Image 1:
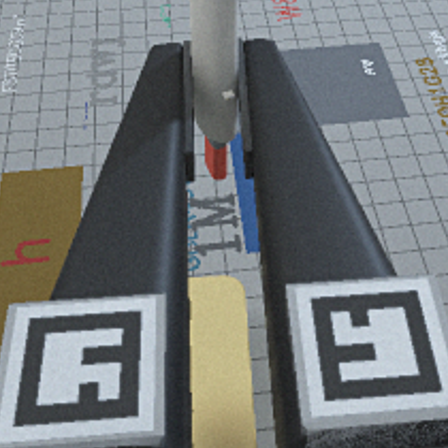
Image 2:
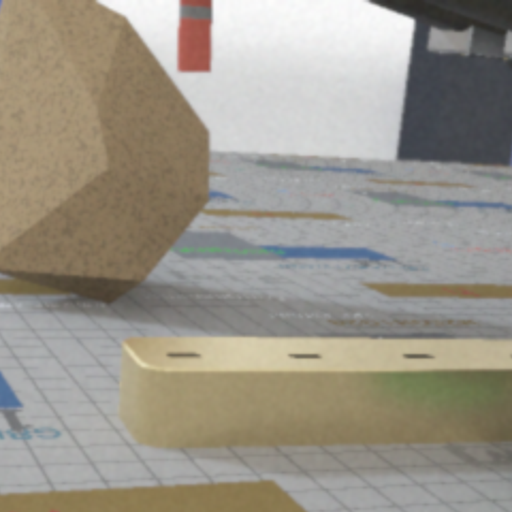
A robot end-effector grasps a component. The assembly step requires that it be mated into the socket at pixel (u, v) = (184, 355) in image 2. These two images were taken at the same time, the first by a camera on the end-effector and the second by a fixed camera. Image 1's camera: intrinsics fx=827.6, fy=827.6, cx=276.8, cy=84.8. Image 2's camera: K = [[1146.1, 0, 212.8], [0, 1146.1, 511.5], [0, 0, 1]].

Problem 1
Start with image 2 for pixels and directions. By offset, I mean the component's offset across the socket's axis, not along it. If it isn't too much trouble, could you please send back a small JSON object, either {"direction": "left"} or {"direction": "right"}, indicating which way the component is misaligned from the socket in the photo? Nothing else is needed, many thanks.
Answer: {"direction": "left"}
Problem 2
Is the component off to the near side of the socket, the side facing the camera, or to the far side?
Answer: far
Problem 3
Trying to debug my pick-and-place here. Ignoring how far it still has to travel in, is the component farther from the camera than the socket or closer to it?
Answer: Farther
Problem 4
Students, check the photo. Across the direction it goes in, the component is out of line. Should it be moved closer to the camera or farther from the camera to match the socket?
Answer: Closer
